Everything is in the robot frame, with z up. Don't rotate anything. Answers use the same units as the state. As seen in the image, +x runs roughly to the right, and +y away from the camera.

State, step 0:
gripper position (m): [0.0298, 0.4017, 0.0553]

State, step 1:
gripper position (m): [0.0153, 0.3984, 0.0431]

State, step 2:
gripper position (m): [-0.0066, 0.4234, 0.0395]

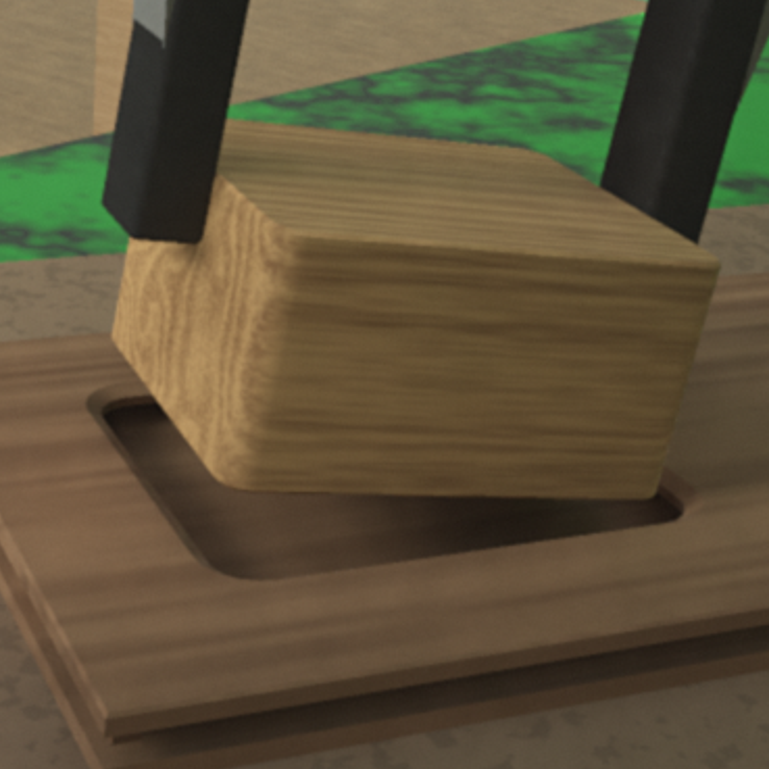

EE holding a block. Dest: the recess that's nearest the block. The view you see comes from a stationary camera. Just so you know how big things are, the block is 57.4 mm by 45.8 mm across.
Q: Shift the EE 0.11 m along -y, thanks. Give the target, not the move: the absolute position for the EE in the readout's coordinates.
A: [-0.0066, 0.3134, 0.0395]
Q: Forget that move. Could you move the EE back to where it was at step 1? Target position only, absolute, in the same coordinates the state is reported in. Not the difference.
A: [0.0153, 0.3984, 0.0431]
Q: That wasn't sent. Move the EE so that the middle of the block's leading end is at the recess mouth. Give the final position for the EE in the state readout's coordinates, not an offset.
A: [-0.0050, 0.4228, 0.0353]
